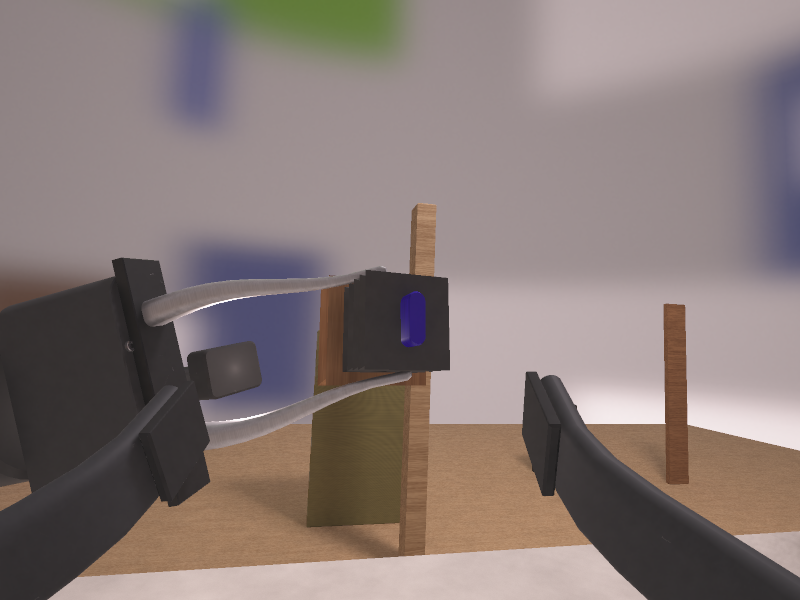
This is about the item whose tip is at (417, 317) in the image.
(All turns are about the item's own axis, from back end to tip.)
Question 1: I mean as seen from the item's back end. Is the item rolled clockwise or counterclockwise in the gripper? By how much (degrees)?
16° counterclockwise
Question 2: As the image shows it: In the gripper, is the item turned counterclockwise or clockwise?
Clockwise
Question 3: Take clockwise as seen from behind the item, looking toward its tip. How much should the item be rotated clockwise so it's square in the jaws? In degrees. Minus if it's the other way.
16
